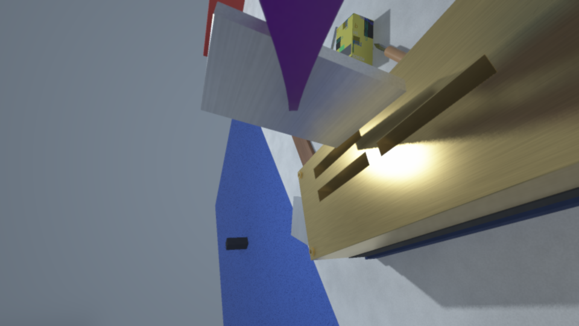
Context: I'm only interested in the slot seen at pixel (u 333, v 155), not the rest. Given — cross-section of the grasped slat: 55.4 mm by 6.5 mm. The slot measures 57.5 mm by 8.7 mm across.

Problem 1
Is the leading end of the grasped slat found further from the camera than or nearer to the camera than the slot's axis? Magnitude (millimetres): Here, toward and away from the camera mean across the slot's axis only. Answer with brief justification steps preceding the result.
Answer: Leading end at [365, 119], slot at [333, 155]
Gap along the axis ≈ 8.7 mm
Pushed straight in, it lands at [378, 122]
Its miss has a component of 37.6 px nearer to the camera
Scale that way ≈ 1.01 px/mm
Offset = 37.6 / 1.01 = 37.2 mm
Answer: nearer, 37.2 mm
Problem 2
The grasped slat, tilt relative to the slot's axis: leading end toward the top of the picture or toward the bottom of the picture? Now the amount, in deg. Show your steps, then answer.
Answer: Leading end at [365, 119]
50 mm back along its center line: [274, 89]
If it were straight, that would be at [274, 102]
The difference has a component of 15.1 px toward the top of the picture
At about 2.29 px/mm, that's 15.1 / 2.29 = 6.6 mm
Its rear end leans asin(6.6 / 50) = 8° that way, so its leading end points toward the bottom of the picture
Answer: down, 8°
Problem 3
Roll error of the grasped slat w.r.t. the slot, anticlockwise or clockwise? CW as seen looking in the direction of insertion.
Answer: clockwise
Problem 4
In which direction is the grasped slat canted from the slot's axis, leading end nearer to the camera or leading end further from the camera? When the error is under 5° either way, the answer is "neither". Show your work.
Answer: If it were straight, the grasped slat would be seen about 52° from end-on
It's seen about 59° from end-on
Its rear end leans 59 - 52 = 7° further from the camera, so its leading end points nearer to the camera
Answer: nearer
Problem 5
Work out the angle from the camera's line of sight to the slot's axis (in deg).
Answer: 57°
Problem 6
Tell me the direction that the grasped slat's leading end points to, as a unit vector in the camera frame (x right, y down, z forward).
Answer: [0.92, 0.23, 0.31]
